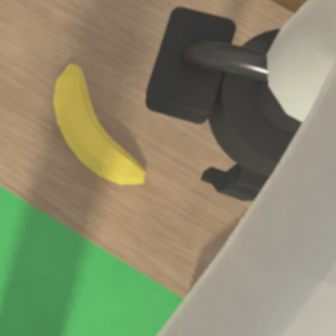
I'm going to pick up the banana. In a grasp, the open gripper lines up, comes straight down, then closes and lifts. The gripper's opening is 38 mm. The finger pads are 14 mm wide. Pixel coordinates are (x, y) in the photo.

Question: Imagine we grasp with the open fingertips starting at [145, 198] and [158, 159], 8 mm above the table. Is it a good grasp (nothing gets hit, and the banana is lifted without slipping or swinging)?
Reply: No.
